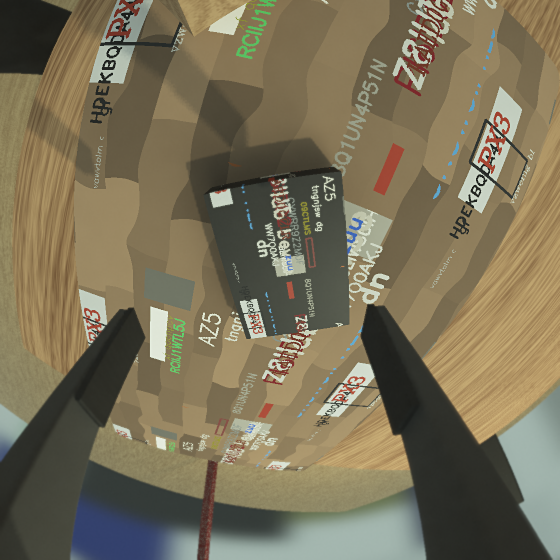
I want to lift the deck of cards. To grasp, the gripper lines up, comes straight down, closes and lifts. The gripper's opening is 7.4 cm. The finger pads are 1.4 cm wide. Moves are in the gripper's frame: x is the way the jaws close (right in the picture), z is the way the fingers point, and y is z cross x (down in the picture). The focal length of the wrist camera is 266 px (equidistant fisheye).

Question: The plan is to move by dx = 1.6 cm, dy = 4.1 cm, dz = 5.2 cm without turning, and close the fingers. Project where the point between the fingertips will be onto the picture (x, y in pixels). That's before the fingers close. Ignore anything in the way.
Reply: [289, 318]

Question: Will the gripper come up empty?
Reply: No.

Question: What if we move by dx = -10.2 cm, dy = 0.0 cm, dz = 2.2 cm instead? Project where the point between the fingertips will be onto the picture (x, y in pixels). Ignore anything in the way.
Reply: [54, 288]

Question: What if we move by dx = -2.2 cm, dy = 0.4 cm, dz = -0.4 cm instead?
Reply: [179, 342]
